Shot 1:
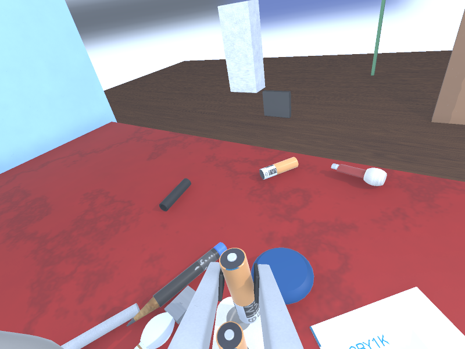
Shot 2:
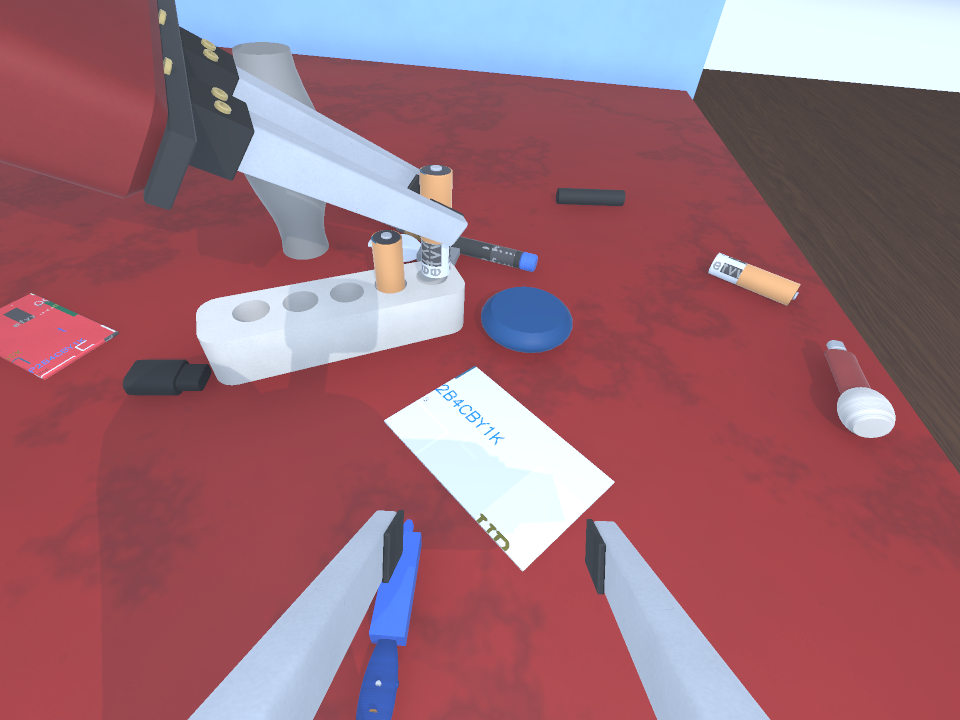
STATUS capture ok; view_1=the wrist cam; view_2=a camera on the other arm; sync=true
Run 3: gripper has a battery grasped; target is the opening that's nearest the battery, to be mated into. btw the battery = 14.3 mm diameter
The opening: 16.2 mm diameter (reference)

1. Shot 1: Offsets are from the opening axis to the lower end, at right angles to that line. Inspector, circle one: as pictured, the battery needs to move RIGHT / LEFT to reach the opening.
Left
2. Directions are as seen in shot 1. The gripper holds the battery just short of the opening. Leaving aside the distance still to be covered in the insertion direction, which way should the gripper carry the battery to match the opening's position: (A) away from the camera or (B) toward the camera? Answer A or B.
A
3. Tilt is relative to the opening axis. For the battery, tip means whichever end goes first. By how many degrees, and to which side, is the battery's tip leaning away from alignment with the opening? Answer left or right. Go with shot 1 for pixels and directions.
3 degrees, right
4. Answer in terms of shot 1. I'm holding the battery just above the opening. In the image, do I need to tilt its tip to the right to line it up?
No
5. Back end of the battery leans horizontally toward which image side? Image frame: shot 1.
Left
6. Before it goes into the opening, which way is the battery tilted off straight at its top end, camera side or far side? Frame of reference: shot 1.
Far side
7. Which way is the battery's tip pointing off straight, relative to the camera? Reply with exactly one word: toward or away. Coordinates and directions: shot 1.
toward
